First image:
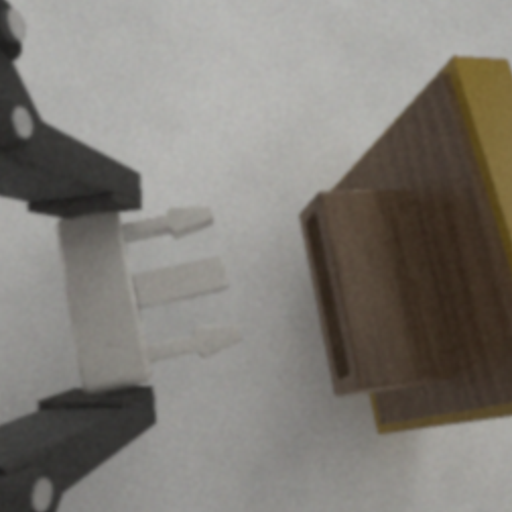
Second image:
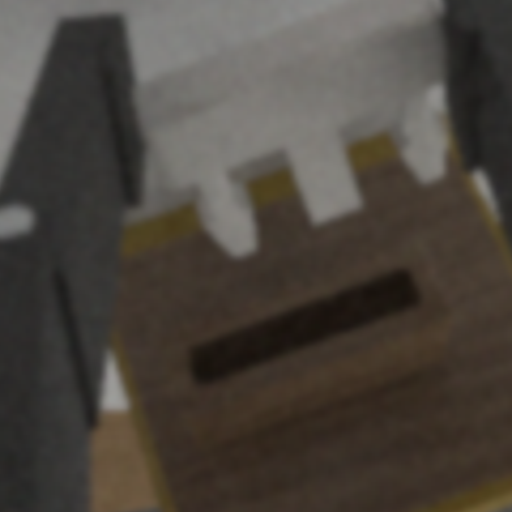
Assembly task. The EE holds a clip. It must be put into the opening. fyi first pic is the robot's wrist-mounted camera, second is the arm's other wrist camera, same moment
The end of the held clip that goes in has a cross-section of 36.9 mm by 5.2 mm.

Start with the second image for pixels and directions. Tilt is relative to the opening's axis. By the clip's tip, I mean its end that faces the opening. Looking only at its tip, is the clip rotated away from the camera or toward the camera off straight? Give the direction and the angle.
Toward the camera, 11°

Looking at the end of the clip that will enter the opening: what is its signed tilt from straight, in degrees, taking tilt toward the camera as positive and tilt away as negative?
11°

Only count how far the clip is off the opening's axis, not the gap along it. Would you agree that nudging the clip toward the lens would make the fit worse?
No

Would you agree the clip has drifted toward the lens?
No

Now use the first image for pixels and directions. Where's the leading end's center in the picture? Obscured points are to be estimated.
[225, 272]

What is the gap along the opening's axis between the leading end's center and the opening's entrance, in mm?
20.1

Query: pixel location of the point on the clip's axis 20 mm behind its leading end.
[141, 291]

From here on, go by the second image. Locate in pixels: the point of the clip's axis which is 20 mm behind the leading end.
[305, 124]

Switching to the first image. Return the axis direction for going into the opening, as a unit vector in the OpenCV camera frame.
[0.95, -0.06, 0.31]

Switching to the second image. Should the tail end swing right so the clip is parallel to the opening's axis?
Yes

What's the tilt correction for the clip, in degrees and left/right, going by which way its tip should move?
8° left

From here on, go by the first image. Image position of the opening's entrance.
[326, 293]

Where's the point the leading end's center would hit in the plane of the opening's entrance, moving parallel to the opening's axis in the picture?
[303, 267]

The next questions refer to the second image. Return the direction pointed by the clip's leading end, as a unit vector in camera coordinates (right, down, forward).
[0.27, 0.62, 0.74]

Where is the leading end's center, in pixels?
[332, 203]

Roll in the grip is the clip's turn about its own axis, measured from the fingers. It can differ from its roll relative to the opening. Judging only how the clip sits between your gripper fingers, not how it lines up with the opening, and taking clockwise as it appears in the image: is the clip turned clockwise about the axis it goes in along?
No

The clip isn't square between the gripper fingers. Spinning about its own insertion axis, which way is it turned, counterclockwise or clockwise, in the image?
counterclockwise

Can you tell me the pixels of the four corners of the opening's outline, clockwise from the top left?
[182, 349], [407, 264], [425, 302], [196, 389]

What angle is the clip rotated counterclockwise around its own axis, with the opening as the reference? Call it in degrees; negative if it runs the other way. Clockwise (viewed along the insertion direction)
-2

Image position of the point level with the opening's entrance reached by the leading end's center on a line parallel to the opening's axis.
[335, 251]

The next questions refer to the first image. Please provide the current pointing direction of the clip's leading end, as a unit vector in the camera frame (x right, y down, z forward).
[0.97, -0.21, 0.13]

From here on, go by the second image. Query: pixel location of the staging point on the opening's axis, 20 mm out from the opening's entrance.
[297, 284]

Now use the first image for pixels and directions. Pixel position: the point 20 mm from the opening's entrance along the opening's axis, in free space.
[242, 299]

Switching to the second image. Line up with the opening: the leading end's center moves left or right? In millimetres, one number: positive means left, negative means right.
+6.3

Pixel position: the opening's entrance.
[303, 326]

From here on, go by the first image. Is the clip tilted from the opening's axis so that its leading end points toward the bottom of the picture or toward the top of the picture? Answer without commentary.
Up

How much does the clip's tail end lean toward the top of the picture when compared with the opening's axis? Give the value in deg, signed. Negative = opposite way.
-8

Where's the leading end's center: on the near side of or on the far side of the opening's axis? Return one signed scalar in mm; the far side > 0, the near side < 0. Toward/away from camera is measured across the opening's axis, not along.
+11.9

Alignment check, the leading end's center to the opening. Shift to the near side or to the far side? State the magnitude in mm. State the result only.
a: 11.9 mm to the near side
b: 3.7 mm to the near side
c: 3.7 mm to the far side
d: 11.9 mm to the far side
a
